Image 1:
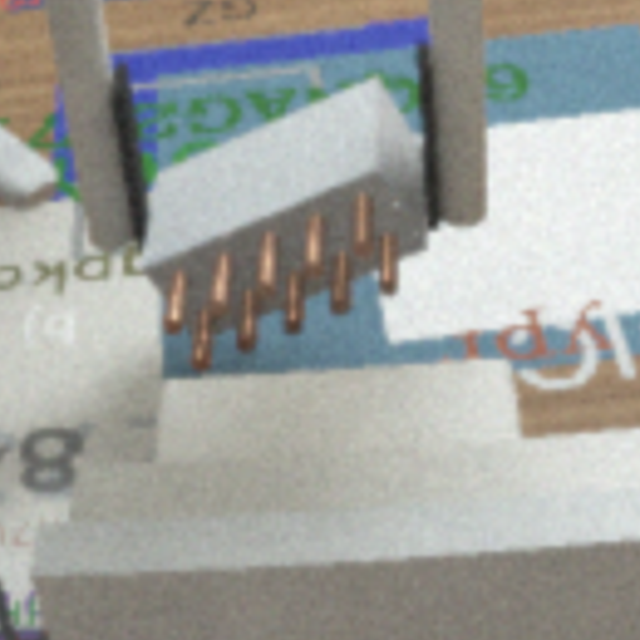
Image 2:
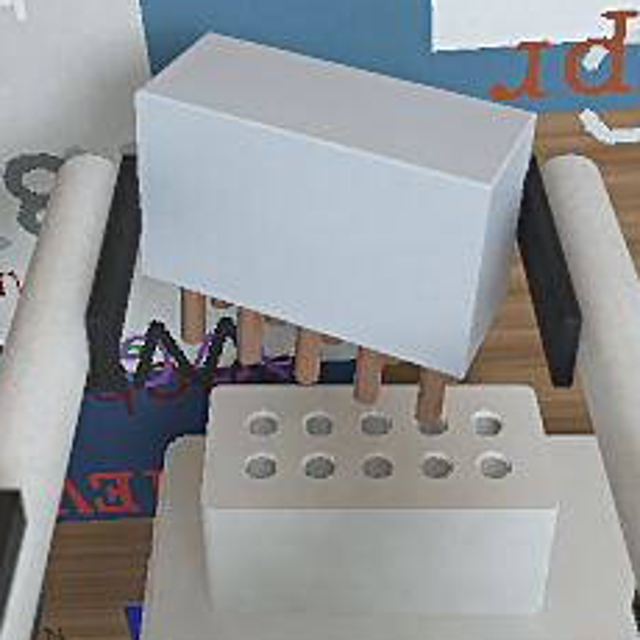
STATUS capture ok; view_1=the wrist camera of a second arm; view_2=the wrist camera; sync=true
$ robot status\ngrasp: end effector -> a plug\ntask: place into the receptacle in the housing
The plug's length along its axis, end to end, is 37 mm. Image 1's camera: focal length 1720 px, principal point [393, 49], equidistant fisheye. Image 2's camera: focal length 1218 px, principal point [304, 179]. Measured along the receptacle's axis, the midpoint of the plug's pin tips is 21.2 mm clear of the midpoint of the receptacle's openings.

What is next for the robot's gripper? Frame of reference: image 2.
Swing the plug's back end 2° to the left, pivoting on its leading end. Roll it 24° anticlockwise, as seen from its back end. Shift the plug 7.9 mm to the right and 5.9 mm away from the viewer. Then push it straight in.
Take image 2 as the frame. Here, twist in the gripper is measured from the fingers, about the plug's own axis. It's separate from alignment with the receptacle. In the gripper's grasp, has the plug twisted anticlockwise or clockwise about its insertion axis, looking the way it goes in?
Clockwise
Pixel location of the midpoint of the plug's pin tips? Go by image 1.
[279, 308]
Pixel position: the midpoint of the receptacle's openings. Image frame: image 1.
[340, 432]
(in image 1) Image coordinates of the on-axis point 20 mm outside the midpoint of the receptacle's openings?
[337, 338]
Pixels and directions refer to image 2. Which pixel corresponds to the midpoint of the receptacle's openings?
[376, 443]
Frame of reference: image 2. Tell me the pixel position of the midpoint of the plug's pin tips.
[319, 356]
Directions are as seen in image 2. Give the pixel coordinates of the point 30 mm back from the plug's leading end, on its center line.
[332, 156]
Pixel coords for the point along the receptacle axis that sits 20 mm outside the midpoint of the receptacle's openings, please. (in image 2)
[381, 334]
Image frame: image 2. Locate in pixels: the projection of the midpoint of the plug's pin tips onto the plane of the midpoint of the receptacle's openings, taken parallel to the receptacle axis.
[318, 473]
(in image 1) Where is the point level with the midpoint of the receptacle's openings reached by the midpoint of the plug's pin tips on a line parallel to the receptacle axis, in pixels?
[278, 408]
